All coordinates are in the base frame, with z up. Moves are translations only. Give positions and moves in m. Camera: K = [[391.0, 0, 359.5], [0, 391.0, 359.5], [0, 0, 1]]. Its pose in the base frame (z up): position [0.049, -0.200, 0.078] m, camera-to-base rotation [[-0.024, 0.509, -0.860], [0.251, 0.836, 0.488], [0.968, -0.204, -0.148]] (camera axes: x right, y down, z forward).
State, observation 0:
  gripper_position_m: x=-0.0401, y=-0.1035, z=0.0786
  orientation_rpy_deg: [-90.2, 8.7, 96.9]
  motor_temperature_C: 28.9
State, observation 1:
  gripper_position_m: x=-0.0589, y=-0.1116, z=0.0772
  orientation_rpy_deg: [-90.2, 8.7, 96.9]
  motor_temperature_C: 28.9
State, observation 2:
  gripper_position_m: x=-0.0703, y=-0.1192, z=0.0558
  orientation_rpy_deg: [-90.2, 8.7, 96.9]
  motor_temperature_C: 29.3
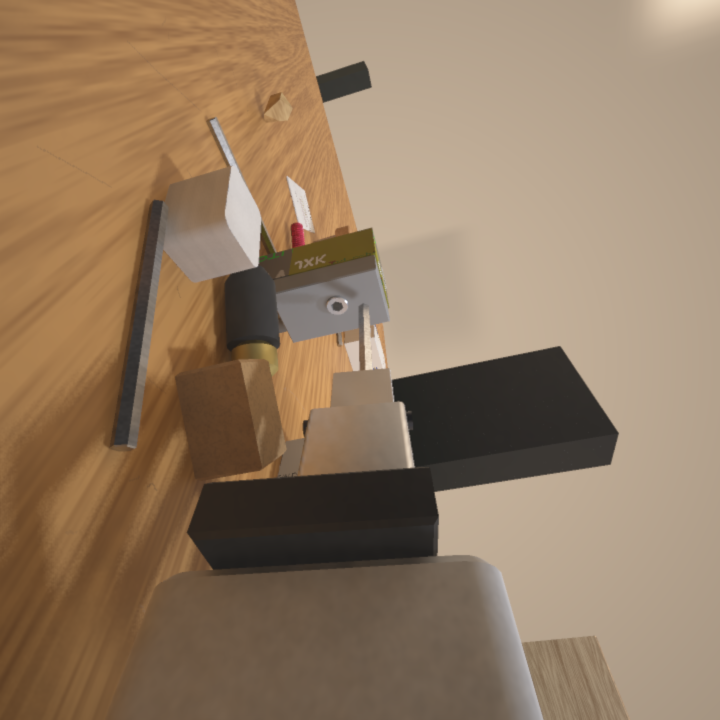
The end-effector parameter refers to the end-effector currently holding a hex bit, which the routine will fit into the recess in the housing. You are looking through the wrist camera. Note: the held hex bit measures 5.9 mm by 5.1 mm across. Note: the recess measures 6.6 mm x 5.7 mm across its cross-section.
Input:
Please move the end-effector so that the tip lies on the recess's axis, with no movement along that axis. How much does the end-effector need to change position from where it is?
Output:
x=0.0000, y=-0.0001, z=-0.0138
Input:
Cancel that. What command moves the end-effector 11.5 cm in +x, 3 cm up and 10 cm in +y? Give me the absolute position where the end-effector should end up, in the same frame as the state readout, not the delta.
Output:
x=0.0447, y=-0.0192, z=0.0858
